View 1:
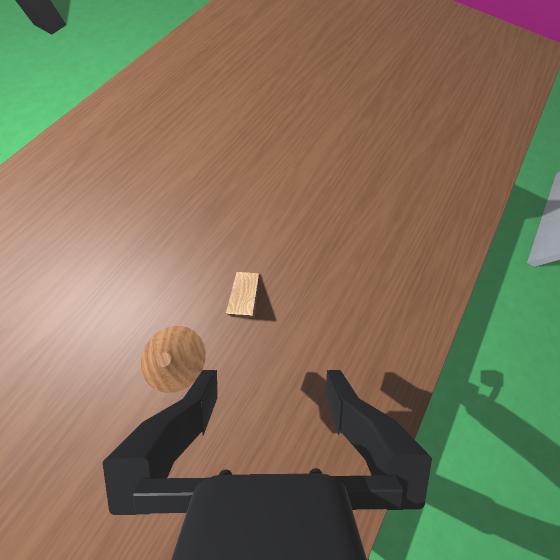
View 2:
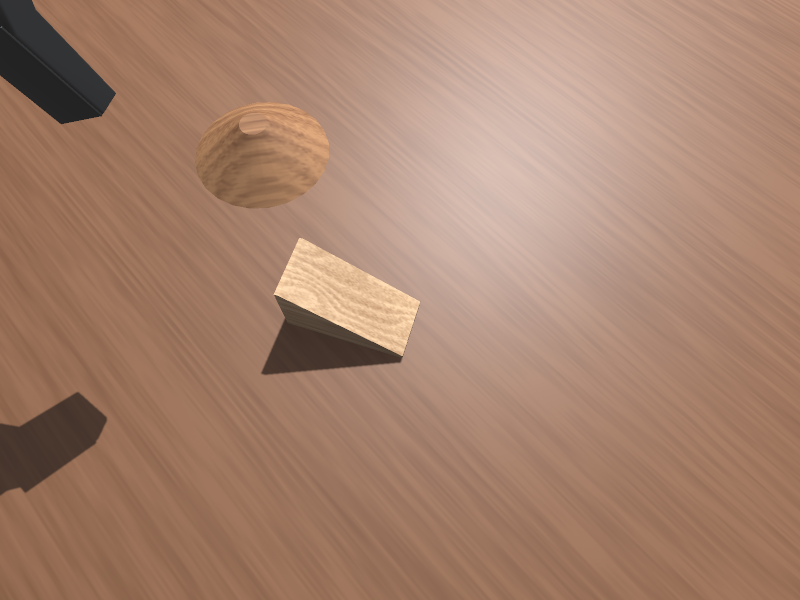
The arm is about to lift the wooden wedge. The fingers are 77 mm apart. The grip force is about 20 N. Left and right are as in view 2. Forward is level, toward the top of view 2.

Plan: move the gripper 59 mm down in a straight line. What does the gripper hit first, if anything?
Nothing
